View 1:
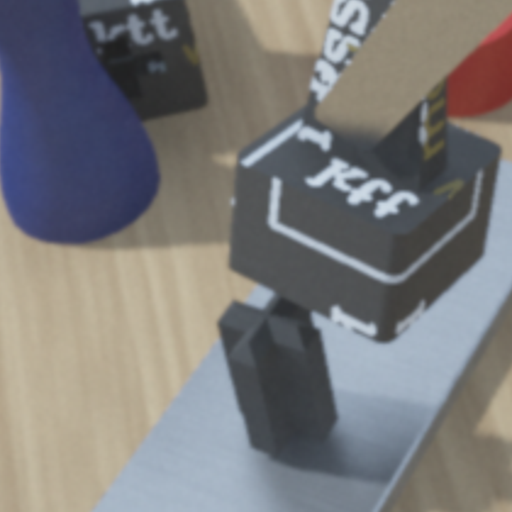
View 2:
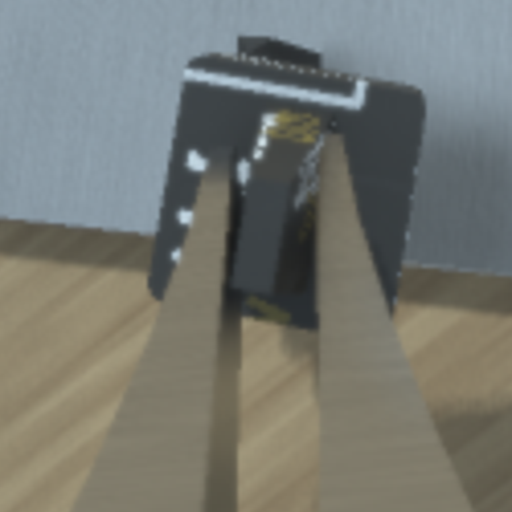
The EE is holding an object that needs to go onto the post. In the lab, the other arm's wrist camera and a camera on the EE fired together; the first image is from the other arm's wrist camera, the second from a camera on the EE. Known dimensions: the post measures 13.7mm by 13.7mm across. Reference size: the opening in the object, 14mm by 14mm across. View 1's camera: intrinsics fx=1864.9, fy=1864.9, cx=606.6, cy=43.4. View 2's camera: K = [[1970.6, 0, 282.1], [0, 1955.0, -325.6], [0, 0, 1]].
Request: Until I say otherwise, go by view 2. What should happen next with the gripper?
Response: Swing the object's rear end 4° up in the image and 15° away from the camera, pivoting on its leading end. Turn it 5° counterclockwise, as seen from its rear end. Shift the object 8.8 mm up in the image and 10.1 mm away from the camera. Then push it straight on.
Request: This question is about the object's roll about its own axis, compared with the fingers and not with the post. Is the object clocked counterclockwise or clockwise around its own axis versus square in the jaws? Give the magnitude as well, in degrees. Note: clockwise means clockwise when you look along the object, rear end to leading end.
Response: 16° clockwise
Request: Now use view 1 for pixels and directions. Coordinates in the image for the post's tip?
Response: [266, 315]
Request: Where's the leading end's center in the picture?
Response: [358, 260]
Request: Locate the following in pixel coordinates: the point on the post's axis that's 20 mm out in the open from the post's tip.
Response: [243, 213]
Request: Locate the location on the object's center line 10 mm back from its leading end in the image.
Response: [366, 200]
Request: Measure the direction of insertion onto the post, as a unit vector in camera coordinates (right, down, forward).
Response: [0.02, 0.74, 0.67]
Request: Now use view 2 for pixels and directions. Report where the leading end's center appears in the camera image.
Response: [297, 181]
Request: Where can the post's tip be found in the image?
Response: [244, 92]
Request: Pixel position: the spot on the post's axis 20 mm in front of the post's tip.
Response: [184, 78]
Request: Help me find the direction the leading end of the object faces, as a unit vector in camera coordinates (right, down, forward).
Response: [0.07, 0.17, 0.98]
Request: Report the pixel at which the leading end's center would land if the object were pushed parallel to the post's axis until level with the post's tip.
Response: [311, 183]
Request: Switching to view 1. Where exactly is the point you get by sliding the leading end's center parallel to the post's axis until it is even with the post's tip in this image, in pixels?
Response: [363, 286]
